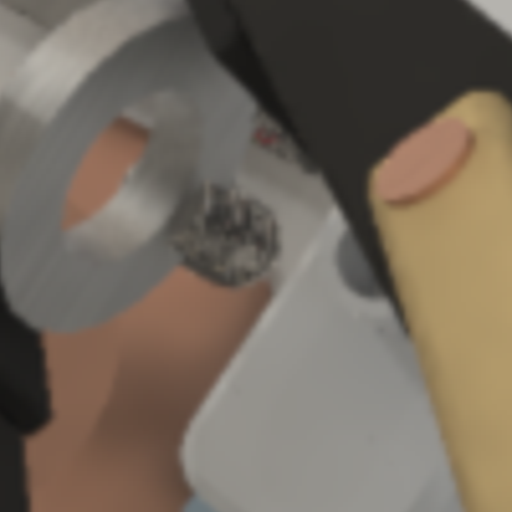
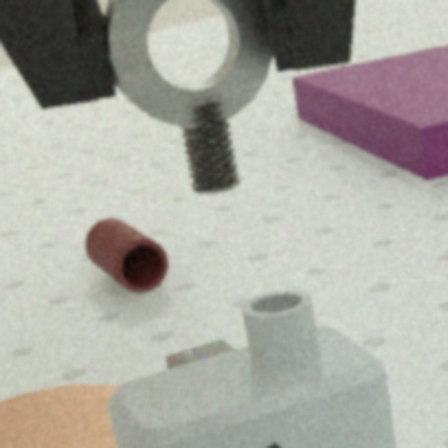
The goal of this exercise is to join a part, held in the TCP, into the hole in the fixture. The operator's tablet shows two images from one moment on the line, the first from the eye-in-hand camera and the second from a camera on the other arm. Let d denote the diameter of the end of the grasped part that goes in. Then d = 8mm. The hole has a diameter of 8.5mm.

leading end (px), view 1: [238, 243]
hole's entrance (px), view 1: [380, 254]
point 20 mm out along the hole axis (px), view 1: [298, 194]
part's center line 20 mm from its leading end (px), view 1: [129, 175]
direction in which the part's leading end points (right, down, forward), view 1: [0.54, 0.27, 0.80]
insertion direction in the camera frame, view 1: [0.54, 0.27, 0.80]
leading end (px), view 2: [216, 187]
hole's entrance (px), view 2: [276, 303]
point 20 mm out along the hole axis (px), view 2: [256, 185]
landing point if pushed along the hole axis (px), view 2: [238, 310]
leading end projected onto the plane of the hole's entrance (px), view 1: [329, 300]
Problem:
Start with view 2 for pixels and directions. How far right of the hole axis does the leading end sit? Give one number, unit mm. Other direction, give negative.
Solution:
-6
